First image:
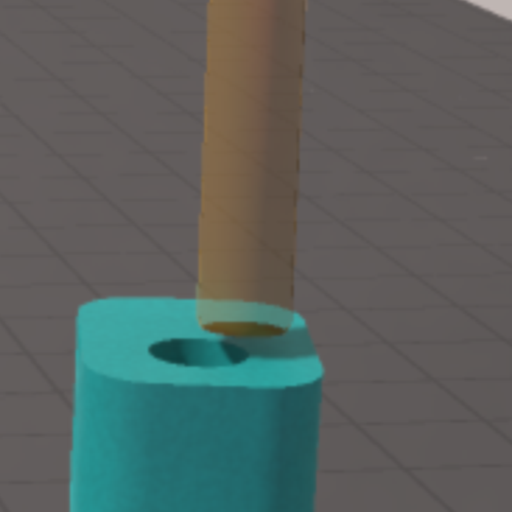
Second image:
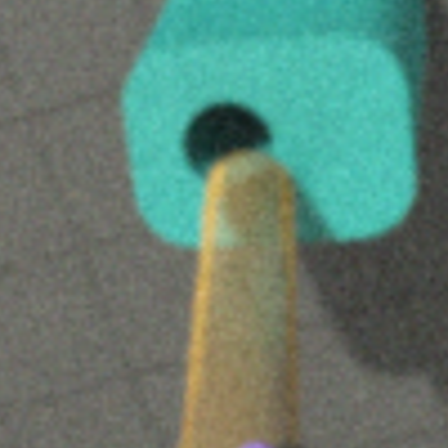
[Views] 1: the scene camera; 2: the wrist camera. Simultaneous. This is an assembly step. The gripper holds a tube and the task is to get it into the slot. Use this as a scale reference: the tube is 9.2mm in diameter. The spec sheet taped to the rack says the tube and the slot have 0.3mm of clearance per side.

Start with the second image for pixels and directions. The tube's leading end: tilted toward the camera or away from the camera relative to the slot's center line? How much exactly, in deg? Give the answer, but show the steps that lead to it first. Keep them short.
Leading end at (250, 189)
50 mm back along its center line: (242, 406)
If it were straight, that would be at (186, 413)
The difference has a component of 21.0 px toward the camera
At about 10.85 px/mm, that's 21.0 / 10.85 = 1.9 mm
Its rear end leans asin(1.9 / 50) = 2° that way, so its leading end points away from the camera
Final answer: away, 2°

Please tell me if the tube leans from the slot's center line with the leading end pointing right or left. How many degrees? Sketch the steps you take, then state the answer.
Leading end at (250, 189)
50 mm back along its center line: (242, 406)
If it were straight, that would be at (186, 413)
The difference has a component of 51.3 px right
At about 12.24 px/mm, that's 51.3 / 12.24 = 4.2 mm
Its rear end leans asin(4.2 / 50) = 5° that way, so its leading end points left
Final answer: left, 5°

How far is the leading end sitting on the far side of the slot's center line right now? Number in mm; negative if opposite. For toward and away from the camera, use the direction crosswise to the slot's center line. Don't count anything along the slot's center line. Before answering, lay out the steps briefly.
The second image: leading end at (250, 189), slot at (228, 145)
The first image: leading end at (243, 329), slot at (198, 352)
Let g be the gap along the axis, d the offset away from the second image's camera, and s the offset to the right in the second image
s ≈ 3.6 mm
In the second image it looks 3.7 mm out along the axis: 0.36 g + 0.93 d - 0.02 s = 3.7
In the first image it looks 2.5 mm out along the axis: 0.96 g - 0.09 d + 0.27 s = 2.5
Solving: g = 1.9 mm, d = 3.3 mm
Final answer: 3.3

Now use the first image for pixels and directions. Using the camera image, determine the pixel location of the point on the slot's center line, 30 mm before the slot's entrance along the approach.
(214, 46)

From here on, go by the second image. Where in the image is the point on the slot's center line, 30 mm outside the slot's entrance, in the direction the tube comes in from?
(190, 258)

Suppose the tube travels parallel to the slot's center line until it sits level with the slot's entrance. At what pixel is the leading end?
(252, 183)

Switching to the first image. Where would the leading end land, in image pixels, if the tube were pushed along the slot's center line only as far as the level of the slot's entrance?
(242, 348)
